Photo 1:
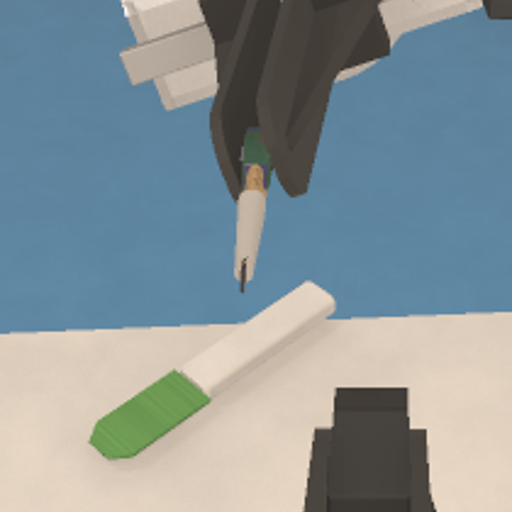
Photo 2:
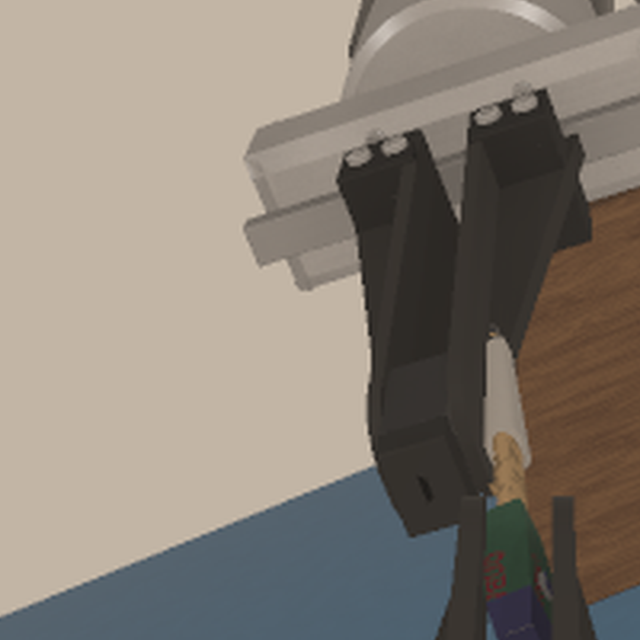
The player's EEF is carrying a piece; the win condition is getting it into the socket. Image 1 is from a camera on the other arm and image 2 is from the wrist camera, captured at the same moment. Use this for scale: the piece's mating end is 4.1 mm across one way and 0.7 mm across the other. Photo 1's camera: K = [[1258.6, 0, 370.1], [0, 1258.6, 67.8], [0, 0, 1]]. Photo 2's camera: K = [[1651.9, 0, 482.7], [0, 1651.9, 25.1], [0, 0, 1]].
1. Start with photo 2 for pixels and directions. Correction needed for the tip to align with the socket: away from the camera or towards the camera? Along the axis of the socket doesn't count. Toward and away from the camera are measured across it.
away
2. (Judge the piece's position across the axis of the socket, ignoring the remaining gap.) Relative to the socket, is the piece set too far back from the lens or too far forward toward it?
Too far forward toward the lens, 28 mm.
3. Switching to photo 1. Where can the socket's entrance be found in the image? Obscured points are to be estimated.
(372, 429)
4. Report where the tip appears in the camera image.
(242, 283)
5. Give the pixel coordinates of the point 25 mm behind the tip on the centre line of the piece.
(250, 219)
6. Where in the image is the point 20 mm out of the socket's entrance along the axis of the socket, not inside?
(374, 360)
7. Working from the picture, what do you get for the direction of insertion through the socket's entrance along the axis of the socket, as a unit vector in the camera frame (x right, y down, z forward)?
[-0.02, 0.30, -0.96]
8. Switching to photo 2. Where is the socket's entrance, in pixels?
(426, 489)
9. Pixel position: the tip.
(497, 332)
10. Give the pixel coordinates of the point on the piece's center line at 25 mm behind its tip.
(505, 429)
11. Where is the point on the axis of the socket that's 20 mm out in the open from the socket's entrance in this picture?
(415, 573)
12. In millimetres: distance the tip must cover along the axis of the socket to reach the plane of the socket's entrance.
3 mm
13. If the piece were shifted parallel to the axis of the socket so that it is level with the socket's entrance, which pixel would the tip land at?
(498, 320)
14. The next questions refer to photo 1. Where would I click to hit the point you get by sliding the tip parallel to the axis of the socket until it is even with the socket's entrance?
(239, 294)
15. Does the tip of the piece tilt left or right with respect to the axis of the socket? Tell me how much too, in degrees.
3 degrees right
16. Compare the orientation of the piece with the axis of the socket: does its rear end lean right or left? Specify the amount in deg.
3 degrees left
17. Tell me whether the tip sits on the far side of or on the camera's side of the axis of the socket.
camera's side
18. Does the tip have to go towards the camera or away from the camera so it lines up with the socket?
away
